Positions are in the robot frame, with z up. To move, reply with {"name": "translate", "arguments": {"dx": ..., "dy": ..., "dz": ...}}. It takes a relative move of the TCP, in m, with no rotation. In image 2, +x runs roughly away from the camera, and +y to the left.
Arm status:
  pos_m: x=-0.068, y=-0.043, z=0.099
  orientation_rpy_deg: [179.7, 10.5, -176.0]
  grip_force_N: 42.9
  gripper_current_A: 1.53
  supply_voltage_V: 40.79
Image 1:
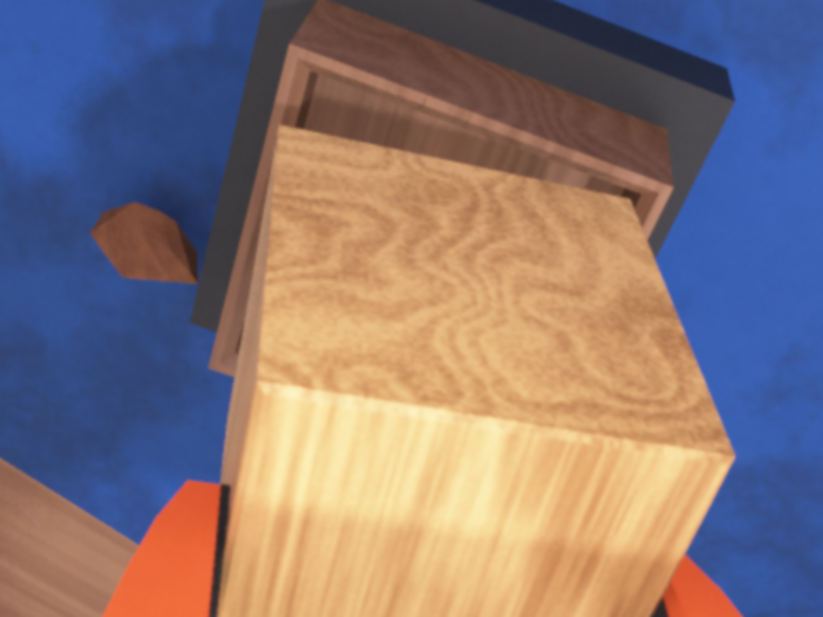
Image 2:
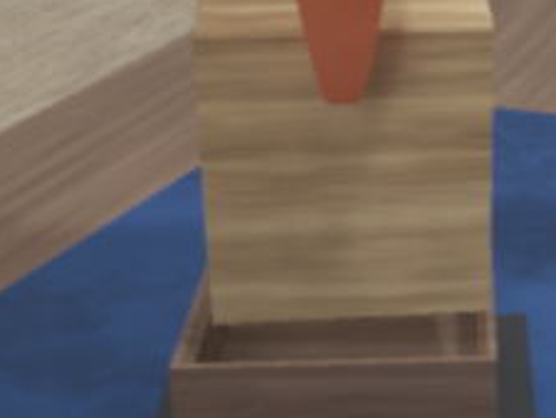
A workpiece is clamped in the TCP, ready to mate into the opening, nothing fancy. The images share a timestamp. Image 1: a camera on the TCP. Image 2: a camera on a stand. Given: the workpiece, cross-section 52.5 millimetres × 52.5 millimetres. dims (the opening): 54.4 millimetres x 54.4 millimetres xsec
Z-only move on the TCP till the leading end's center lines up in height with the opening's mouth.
{"name": "translate", "arguments": {"dx": 0.000, "dy": 0.000, "dz": -0.011}}
